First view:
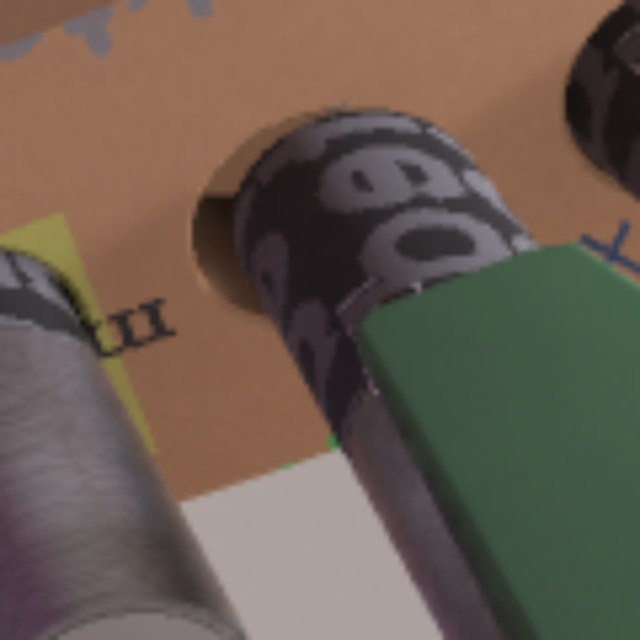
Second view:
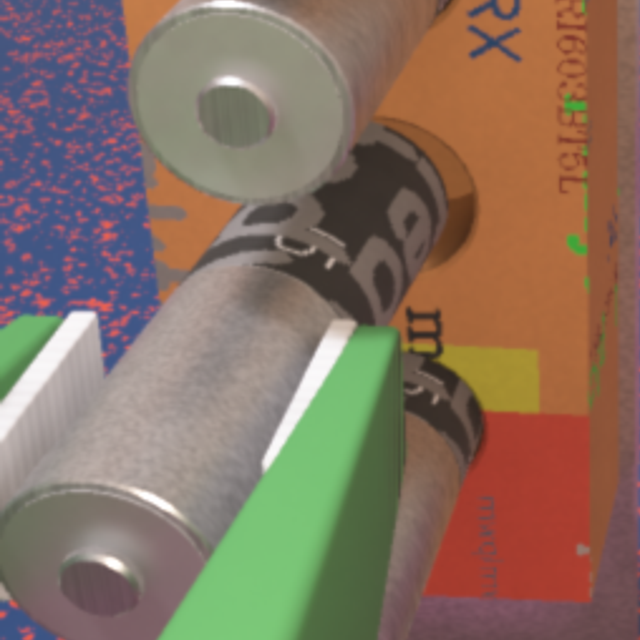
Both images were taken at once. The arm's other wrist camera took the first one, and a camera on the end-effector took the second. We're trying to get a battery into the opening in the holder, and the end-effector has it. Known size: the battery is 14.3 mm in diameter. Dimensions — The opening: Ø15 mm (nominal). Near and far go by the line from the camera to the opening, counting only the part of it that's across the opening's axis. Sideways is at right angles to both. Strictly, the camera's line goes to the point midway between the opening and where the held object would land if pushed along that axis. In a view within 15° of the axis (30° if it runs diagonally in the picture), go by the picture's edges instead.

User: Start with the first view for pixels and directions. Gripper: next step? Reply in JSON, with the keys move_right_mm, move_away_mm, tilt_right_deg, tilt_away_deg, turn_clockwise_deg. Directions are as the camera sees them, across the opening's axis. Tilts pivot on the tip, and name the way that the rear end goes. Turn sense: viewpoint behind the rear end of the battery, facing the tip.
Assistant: {"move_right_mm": -1.9, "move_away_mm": 0.7, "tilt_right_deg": 3, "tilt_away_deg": 5, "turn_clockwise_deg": 0}
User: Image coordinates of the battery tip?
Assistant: (354, 212)
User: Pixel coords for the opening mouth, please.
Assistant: (319, 222)
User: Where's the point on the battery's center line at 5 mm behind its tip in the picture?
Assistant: (379, 252)
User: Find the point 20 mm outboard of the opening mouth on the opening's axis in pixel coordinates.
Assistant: (458, 408)
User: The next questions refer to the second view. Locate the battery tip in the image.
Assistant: (364, 191)
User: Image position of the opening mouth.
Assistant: (384, 202)
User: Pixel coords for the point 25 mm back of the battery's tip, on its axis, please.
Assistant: (255, 353)
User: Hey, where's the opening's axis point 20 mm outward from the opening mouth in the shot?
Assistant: (322, 313)
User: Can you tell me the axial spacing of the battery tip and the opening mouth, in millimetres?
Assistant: 1.8
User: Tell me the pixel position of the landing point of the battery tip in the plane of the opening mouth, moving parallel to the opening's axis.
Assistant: (369, 183)
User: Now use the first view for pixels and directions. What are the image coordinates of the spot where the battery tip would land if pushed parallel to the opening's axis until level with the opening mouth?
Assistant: (342, 197)
